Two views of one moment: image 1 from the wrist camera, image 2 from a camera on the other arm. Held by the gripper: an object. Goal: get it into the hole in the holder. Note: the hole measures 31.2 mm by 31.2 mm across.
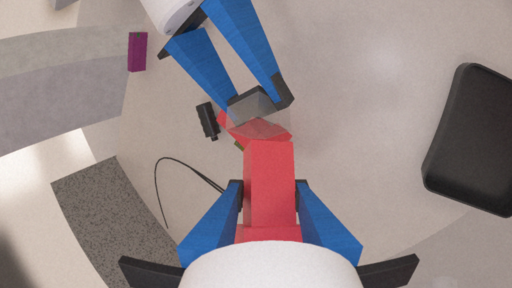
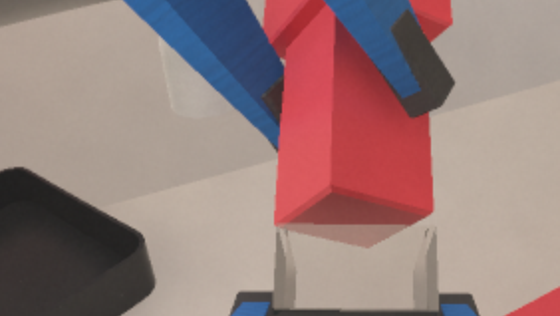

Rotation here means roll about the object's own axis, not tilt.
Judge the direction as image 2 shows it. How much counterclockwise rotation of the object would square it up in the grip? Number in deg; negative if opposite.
-16
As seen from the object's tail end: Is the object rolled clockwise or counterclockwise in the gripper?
Clockwise
